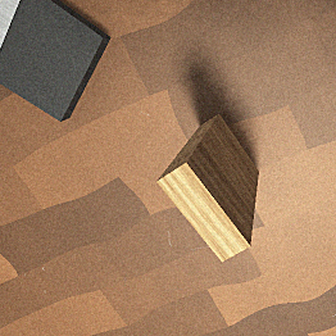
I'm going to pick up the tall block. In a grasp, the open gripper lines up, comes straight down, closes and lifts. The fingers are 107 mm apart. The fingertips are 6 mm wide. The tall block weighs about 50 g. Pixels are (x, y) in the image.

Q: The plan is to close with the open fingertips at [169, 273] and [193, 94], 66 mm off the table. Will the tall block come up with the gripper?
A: No
